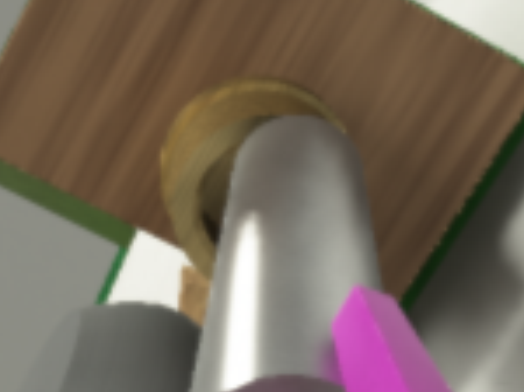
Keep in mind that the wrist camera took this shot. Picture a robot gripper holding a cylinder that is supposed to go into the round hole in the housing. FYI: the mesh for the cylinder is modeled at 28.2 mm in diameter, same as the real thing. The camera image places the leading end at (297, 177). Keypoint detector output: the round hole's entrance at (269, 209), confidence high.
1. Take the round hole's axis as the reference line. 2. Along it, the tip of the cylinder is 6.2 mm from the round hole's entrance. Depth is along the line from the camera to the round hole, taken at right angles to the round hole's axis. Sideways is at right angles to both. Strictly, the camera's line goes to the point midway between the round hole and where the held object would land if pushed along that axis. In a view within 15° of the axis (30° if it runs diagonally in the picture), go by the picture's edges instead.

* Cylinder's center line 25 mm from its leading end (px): (297, 217)
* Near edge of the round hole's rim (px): (244, 148)
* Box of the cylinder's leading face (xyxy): [233, 114, 363, 237]
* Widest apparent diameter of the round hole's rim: 138 px
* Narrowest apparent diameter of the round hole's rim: 128 px
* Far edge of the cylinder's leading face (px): (320, 233)
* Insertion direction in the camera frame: [0.00, -0.30, 0.95]
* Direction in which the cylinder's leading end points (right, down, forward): [0.14, -0.31, 0.94]
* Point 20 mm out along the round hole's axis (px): (280, 240)
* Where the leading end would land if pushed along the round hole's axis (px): (294, 168)
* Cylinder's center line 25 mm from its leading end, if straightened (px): (315, 215)
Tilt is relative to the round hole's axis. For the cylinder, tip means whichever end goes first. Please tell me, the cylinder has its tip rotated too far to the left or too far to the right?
Too far to the right.
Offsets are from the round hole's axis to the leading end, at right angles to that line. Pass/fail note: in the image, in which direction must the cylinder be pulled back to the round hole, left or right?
Left
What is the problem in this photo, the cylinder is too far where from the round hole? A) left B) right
B
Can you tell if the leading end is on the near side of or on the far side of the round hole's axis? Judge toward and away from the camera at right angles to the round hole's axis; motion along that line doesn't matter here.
Near side
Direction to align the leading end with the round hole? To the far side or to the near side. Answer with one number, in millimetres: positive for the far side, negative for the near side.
6.8
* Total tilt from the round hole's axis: 8°
